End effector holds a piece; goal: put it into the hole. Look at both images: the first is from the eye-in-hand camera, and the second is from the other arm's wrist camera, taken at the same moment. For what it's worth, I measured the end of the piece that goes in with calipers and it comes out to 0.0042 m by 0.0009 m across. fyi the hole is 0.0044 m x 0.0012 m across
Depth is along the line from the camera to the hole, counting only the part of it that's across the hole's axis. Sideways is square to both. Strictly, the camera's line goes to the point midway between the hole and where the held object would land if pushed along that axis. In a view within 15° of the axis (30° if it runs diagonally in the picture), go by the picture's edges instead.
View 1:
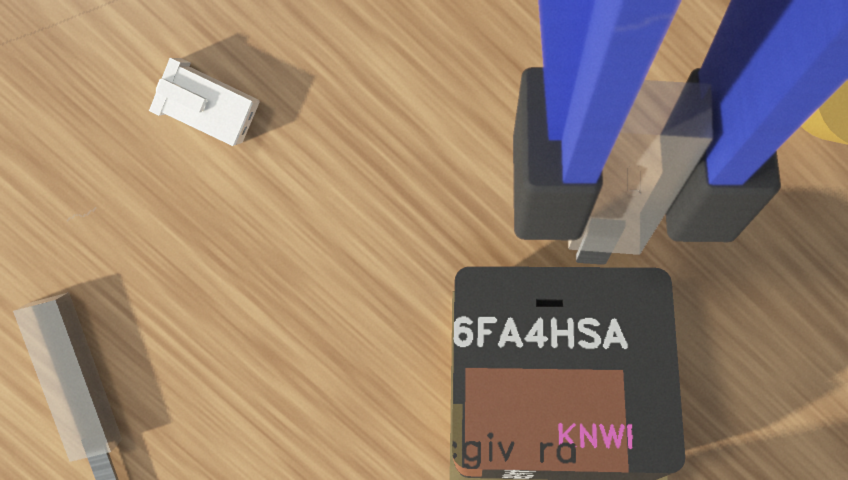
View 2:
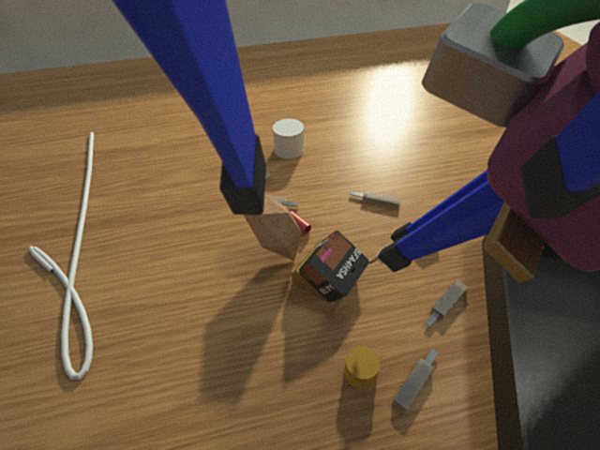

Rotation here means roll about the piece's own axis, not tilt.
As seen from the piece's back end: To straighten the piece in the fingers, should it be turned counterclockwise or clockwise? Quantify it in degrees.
Counterclockwise, 4°
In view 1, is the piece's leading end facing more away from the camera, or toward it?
Away
